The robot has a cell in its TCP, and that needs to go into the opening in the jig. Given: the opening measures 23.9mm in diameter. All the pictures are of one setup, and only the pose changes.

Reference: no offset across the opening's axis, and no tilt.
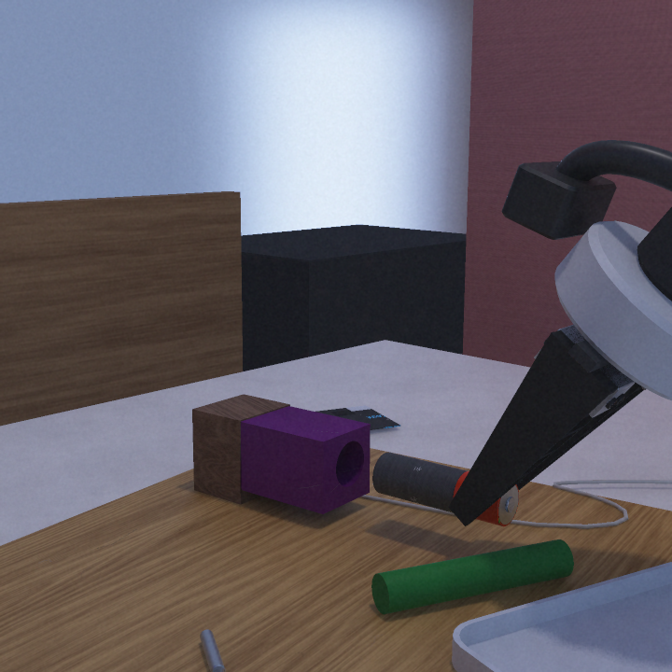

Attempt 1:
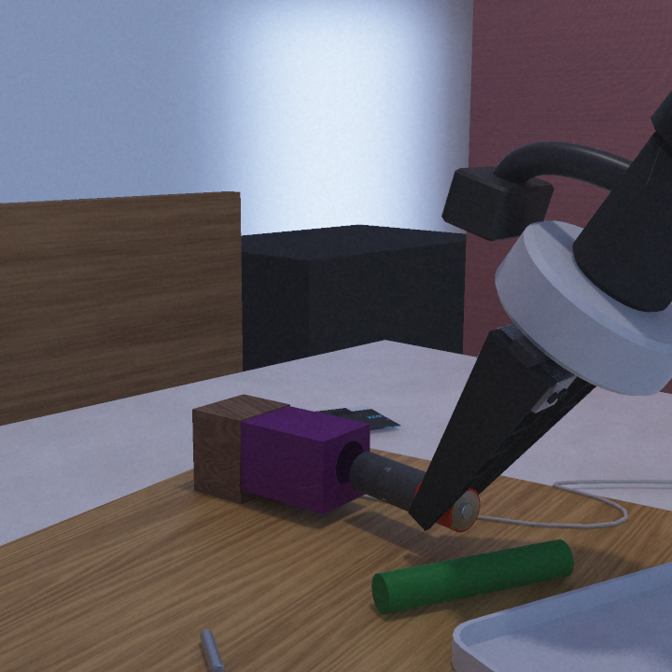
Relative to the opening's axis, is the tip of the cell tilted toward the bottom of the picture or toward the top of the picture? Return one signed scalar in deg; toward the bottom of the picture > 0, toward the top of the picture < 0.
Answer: -5
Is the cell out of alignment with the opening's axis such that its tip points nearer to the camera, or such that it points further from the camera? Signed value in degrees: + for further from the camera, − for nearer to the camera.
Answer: 11
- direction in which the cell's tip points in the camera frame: [-0.65, -0.16, 0.74]

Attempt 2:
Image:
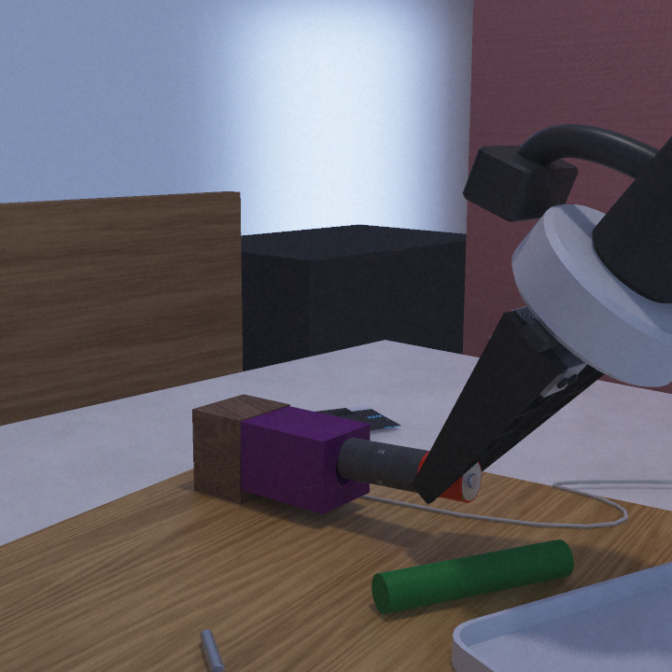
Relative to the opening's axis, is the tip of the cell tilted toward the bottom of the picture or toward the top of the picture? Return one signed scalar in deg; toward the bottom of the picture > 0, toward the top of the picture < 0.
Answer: 3
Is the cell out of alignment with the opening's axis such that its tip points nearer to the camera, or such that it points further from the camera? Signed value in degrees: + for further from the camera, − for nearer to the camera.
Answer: -1
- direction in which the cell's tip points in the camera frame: [-0.81, -0.08, 0.58]

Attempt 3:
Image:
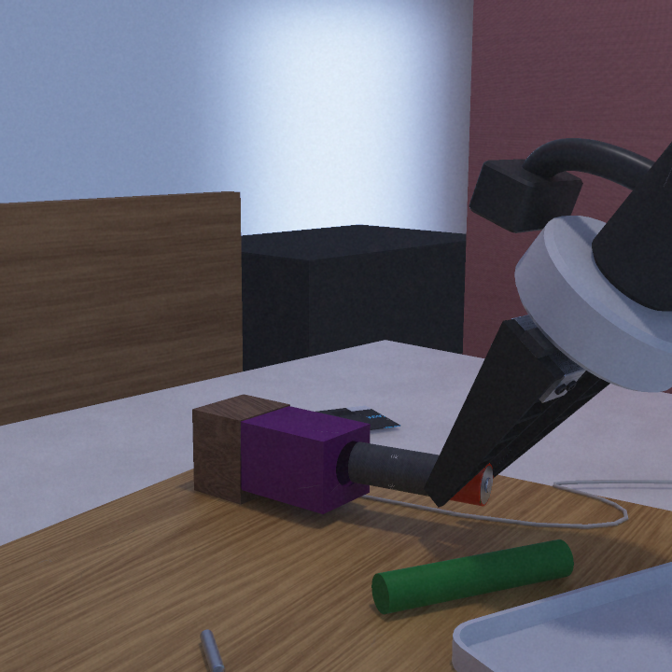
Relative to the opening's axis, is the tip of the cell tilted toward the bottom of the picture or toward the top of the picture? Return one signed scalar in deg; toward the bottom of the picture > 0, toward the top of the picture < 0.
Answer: 4
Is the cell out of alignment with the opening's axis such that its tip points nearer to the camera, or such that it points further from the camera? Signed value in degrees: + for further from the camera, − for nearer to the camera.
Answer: -11
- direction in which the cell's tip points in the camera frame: [-0.89, -0.10, 0.44]

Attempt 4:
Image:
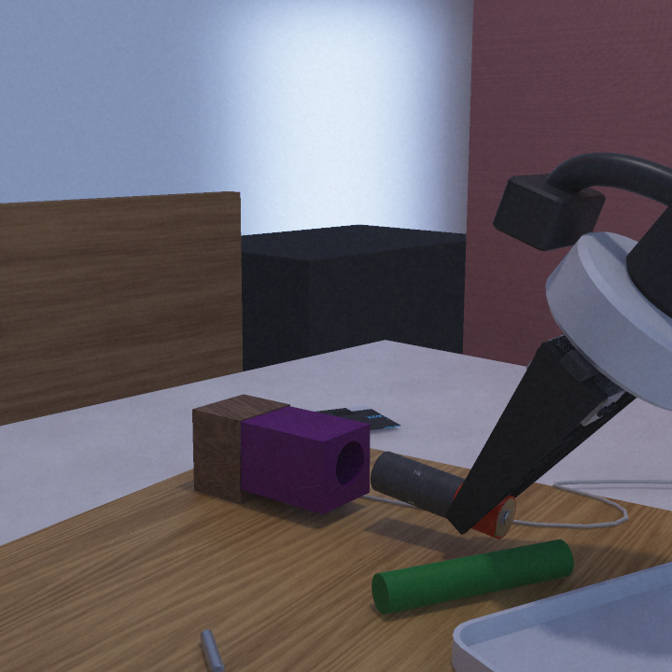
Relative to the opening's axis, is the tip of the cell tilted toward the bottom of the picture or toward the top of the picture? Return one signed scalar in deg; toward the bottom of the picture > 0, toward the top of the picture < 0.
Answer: -6
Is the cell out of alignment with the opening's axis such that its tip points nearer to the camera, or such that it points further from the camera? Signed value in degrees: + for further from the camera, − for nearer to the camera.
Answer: -4
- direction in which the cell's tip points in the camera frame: [-0.80, -0.24, 0.55]

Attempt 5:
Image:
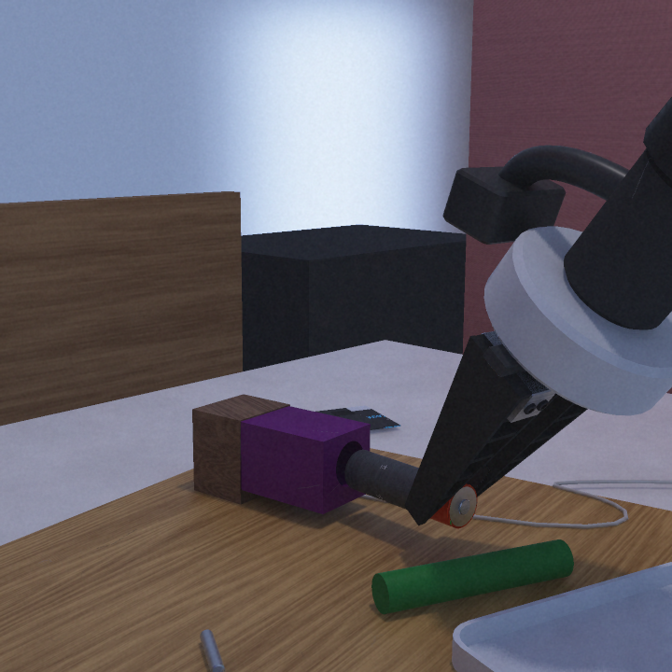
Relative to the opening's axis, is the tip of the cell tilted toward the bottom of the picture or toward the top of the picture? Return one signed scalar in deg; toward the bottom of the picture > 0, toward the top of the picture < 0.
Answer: -4
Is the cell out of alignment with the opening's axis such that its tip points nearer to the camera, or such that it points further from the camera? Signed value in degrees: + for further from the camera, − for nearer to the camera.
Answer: 9
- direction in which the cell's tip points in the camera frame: [-0.67, -0.15, 0.73]

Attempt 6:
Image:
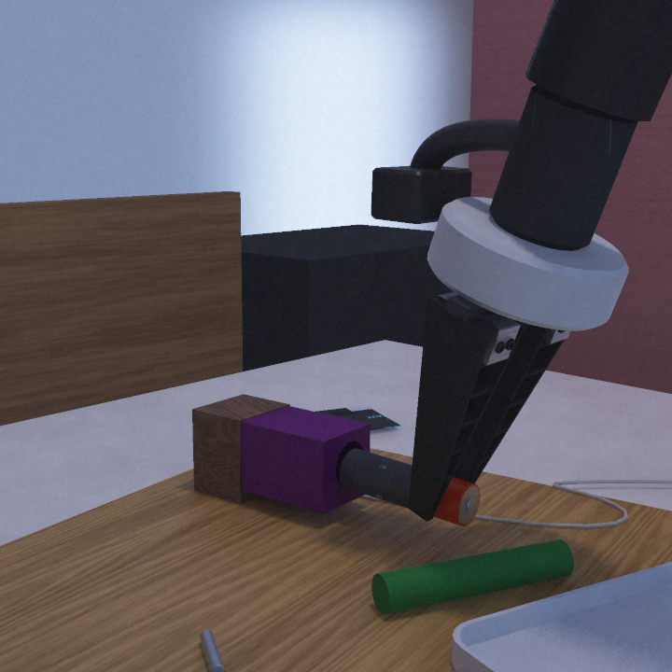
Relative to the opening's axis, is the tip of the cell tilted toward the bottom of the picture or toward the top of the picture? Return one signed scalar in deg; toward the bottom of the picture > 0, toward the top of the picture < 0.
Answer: -2
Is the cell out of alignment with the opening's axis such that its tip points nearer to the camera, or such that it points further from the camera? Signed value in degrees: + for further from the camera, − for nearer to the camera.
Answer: -1
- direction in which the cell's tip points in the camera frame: [-0.79, -0.17, 0.59]

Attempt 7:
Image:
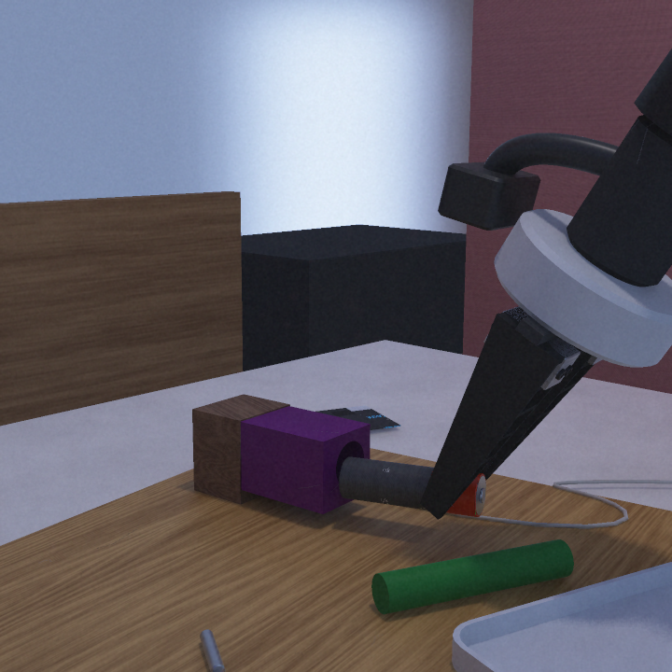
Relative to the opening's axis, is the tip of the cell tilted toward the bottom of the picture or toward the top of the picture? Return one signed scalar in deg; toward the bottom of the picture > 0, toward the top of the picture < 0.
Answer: 7
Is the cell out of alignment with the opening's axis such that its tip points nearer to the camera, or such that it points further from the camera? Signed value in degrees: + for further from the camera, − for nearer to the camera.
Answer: -13
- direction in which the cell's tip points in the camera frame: [-0.92, -0.07, 0.39]
